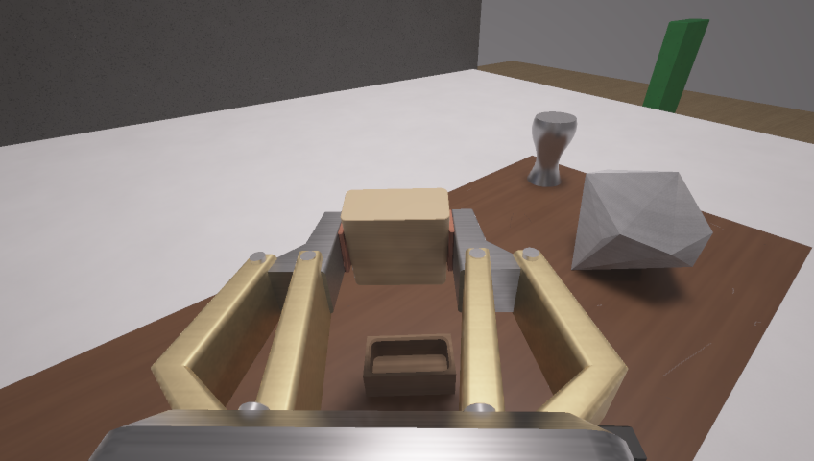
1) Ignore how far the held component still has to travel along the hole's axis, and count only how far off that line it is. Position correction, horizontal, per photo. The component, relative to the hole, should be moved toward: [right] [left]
Right

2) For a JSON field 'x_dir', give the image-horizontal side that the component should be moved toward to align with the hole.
right

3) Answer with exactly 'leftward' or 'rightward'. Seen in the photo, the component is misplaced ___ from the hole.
leftward

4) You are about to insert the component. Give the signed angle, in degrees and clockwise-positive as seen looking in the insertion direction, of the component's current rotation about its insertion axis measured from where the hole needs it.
+2°

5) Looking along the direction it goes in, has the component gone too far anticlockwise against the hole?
No

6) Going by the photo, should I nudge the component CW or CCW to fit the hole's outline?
Nudge it 2° CCW.

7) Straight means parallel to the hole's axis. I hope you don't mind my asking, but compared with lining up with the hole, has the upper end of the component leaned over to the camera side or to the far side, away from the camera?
Camera side

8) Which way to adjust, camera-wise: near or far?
Near.

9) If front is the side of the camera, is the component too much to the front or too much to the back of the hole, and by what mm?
Too much to the back, 2 mm.

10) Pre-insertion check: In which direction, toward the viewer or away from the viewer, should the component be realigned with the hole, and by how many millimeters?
Toward the viewer, 2 mm
